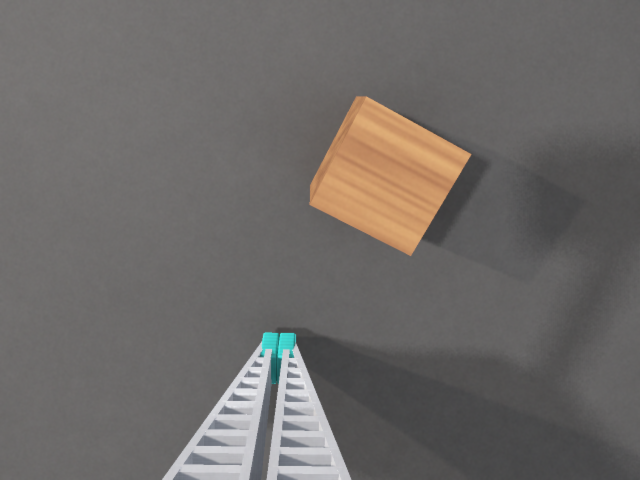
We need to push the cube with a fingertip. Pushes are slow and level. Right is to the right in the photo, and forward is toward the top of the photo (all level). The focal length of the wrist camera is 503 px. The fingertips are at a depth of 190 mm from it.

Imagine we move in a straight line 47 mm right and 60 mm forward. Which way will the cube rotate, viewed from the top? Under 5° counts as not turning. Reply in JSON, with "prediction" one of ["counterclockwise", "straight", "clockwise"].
{"prediction": "counterclockwise"}

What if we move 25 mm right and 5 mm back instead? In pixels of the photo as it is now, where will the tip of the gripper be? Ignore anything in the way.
(345, 357)

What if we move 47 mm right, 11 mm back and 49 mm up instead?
(430, 457)
